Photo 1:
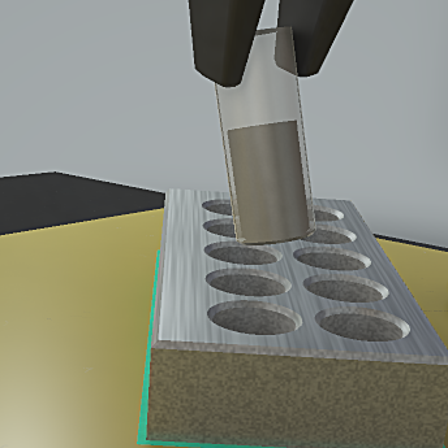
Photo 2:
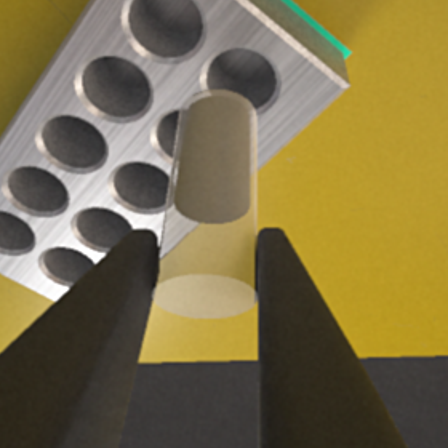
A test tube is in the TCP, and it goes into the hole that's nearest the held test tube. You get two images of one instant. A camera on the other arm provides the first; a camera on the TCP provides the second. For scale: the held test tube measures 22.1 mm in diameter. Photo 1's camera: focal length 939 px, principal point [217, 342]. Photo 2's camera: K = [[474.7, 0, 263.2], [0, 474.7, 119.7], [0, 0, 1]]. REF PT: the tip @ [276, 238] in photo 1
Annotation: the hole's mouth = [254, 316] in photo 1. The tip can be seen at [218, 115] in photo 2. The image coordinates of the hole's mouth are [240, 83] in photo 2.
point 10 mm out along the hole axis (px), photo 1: [257, 283]
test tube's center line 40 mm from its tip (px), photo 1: [257, 89]
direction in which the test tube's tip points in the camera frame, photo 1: [0.14, 0.96, 0.24]
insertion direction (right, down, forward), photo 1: [-0.07, 0.92, 0.38]
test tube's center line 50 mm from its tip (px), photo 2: [206, 279]
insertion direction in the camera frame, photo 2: [0.05, -0.52, 0.85]
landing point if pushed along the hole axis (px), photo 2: [227, 79]
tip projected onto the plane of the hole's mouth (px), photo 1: [268, 315]
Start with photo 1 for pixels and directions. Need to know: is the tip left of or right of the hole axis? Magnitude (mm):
right, 4 mm
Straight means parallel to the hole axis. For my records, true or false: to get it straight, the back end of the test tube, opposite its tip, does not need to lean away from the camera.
True
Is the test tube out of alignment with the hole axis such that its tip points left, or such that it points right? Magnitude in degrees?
right, 13 degrees
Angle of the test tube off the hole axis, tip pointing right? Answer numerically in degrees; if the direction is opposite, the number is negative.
13
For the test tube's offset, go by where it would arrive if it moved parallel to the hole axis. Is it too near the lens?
No
